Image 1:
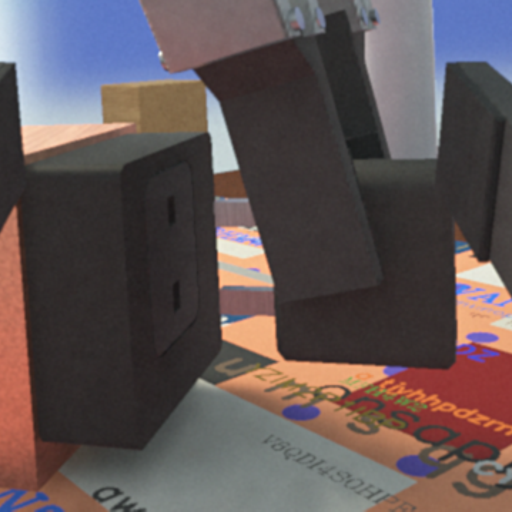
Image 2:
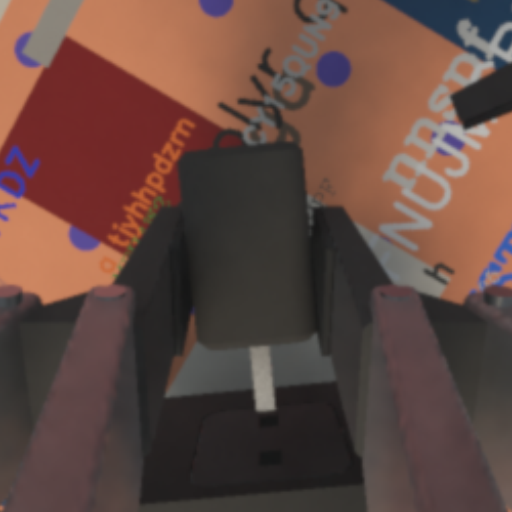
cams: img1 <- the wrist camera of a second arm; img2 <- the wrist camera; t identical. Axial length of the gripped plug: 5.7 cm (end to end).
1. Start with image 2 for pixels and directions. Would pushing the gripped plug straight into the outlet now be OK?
Yes. It's lined up and straight, so slide it straight in.
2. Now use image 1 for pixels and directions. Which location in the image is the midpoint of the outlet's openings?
[174, 253]
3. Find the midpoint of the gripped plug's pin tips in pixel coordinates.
[217, 256]
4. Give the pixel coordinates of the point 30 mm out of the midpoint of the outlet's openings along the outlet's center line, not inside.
[290, 256]
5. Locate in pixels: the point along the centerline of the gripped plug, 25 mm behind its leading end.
[317, 258]
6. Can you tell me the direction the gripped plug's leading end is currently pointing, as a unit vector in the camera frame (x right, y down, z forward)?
[-0.96, 0.02, 0.28]
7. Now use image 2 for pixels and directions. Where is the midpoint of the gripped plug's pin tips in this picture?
[265, 391]
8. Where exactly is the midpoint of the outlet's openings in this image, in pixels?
[269, 438]
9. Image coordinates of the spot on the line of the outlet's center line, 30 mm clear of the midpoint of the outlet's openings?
[256, 315]
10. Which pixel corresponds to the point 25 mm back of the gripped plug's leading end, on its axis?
[254, 288]
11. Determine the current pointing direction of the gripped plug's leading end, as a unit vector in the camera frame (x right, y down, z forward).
[0.10, 0.99, 0.11]
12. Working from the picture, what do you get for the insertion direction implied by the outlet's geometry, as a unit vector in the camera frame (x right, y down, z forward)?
[0.10, 0.99, 0.11]
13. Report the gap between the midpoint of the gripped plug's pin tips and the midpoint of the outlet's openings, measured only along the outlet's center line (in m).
0.0116
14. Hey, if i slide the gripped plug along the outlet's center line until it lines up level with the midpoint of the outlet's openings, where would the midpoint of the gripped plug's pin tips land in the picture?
[270, 437]
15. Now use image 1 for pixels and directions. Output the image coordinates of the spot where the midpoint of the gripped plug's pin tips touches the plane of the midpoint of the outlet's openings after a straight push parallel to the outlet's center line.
[173, 255]
